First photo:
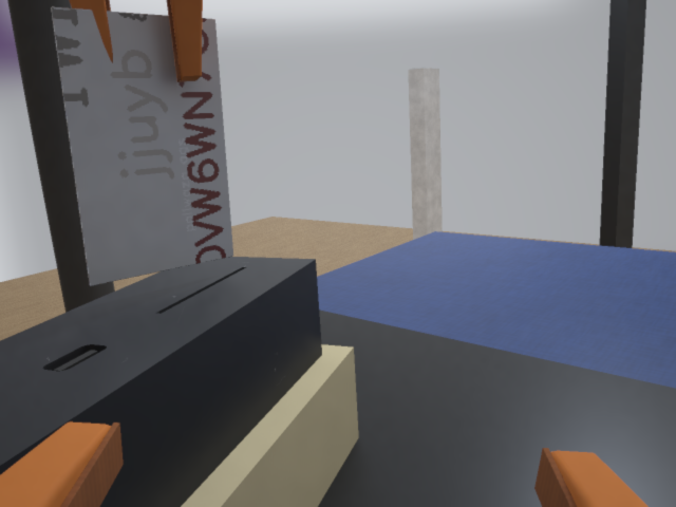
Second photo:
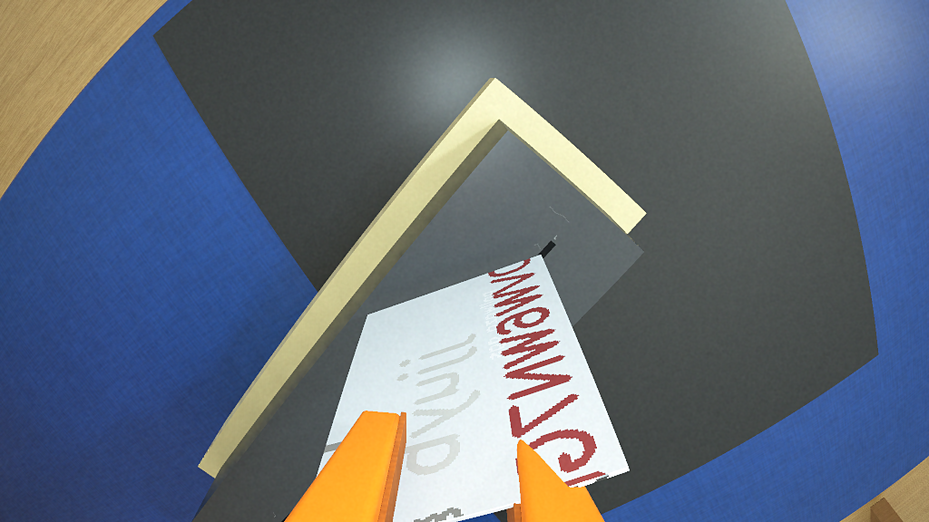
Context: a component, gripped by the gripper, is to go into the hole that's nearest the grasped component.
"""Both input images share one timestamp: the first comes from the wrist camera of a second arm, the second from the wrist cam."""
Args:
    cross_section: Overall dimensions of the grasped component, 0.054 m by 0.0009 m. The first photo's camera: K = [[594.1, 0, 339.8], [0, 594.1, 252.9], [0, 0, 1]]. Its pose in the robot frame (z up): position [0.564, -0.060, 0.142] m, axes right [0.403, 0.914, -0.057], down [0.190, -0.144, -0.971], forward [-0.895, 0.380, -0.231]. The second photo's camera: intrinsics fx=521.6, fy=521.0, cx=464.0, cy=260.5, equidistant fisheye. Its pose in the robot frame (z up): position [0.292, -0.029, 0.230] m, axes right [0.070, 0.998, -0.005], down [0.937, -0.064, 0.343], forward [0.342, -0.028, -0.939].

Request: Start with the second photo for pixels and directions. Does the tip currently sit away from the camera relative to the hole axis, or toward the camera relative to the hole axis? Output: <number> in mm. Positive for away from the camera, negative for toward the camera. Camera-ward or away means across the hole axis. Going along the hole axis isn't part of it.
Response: -10
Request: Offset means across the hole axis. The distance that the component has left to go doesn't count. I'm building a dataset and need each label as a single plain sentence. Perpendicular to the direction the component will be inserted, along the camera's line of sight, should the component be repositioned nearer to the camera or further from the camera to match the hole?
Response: It should be repositioned further from the camera.
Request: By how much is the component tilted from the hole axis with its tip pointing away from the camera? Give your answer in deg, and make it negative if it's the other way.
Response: -1
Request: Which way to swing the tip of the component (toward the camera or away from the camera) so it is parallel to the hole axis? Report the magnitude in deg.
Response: 1° away
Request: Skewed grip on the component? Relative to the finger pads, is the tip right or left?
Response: left
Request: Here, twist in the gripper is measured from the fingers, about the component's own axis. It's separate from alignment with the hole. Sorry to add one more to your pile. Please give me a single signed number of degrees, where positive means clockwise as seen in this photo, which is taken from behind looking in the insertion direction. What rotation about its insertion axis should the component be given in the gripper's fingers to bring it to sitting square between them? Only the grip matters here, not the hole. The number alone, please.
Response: 24
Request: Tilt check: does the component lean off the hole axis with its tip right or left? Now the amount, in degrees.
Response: 1° left
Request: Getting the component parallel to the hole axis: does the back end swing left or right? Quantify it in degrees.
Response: 1° left
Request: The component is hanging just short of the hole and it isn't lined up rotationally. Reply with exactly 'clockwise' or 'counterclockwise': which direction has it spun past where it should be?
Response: clockwise
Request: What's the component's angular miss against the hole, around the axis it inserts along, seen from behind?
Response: 30 degrees clockwise
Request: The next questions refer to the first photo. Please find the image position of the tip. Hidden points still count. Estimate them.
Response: (167, 269)
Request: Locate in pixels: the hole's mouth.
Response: (206, 287)
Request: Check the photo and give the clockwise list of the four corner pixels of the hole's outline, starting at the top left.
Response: (155, 312), (241, 267), (246, 267), (161, 313)
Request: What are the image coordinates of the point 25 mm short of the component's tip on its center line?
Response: (159, 200)
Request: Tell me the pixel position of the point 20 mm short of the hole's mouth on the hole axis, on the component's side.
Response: (200, 231)
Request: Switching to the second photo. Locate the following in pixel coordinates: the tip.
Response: (452, 286)
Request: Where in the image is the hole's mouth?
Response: (492, 308)
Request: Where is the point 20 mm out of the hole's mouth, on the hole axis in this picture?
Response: (495, 339)
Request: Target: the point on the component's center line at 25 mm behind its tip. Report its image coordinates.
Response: (452, 327)
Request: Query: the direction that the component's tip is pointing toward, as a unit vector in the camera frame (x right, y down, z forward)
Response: [-0.02, -0.36, 0.93]
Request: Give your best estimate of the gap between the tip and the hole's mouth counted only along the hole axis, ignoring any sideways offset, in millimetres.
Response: 6
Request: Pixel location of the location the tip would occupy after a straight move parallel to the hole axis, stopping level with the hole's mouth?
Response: (453, 278)
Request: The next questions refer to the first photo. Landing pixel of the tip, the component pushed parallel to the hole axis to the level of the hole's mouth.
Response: (169, 285)
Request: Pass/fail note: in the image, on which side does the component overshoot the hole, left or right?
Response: Left
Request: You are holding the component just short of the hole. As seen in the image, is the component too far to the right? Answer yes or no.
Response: No
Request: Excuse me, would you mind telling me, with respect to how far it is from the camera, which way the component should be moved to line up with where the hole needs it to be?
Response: Nearer the camera
